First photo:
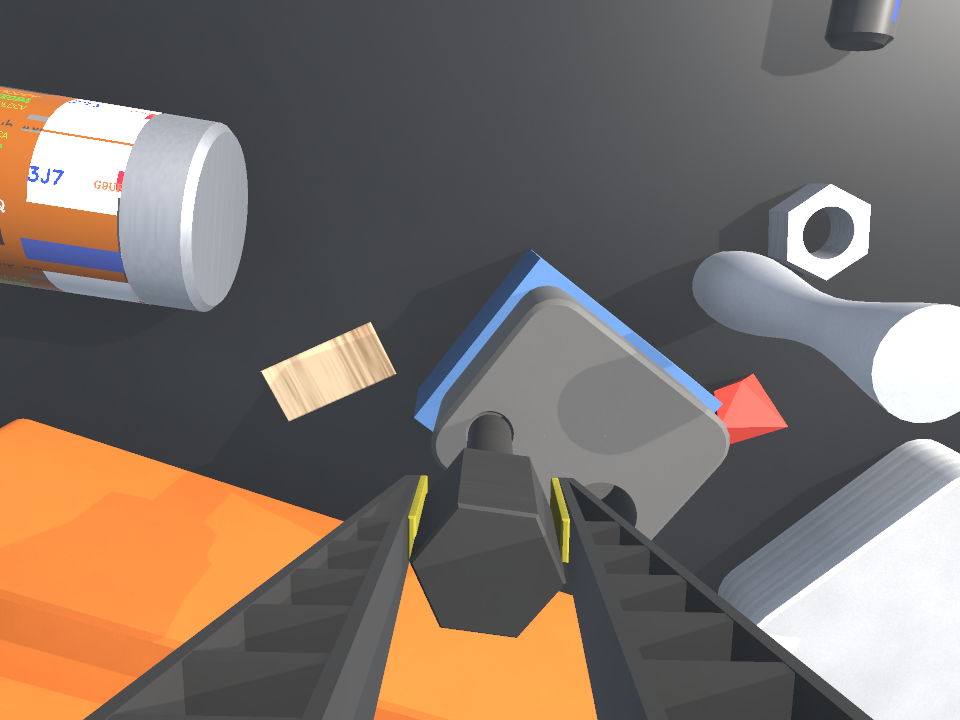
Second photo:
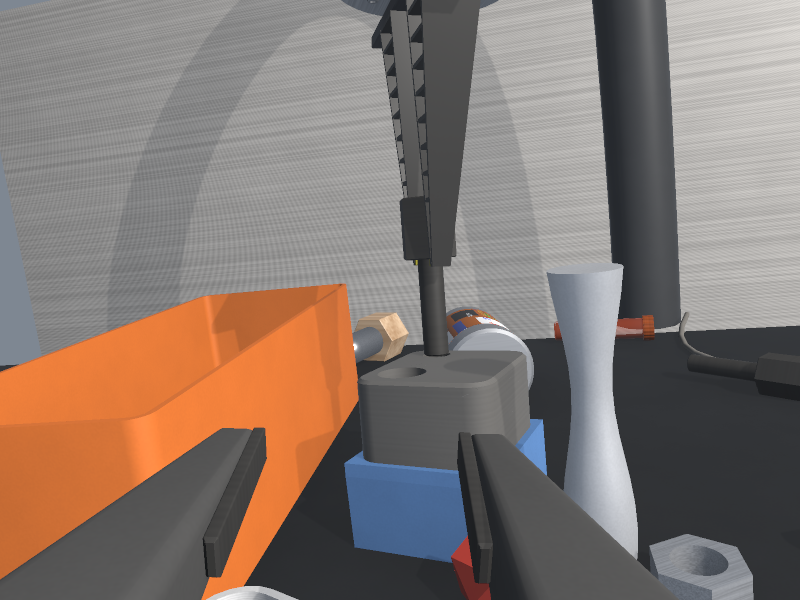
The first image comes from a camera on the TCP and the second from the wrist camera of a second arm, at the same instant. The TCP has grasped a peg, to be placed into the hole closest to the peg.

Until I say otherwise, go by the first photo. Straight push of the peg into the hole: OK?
Yes. It's lined up and straight, so push it straight in.
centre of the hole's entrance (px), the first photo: (489, 434)
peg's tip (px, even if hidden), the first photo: (489, 434)
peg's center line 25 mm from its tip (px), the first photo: (489, 470)
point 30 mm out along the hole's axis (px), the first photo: (489, 479)
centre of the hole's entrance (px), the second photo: (436, 354)
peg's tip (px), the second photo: (436, 354)
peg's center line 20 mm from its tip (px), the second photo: (433, 309)
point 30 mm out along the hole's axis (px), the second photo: (431, 287)
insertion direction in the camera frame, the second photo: [0.07, 0.99, 0.09]
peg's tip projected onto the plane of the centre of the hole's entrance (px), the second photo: (436, 354)
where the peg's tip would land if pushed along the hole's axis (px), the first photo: (489, 434)
